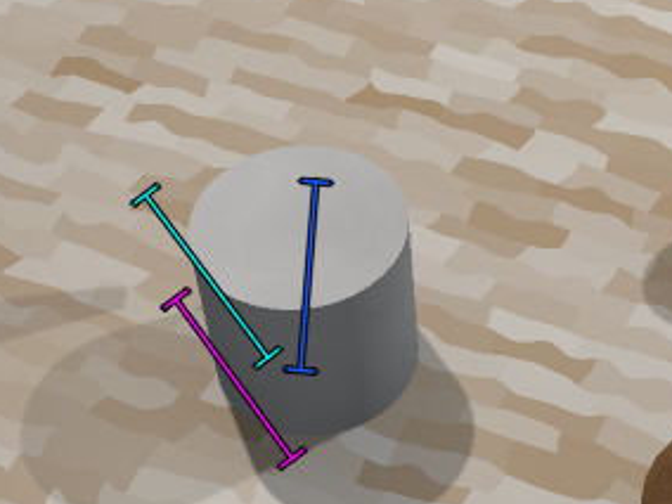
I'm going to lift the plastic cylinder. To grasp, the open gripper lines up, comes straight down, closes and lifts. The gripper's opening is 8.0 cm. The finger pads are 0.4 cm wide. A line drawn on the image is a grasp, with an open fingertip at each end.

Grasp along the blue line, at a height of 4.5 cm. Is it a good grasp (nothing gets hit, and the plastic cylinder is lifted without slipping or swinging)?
Yes.
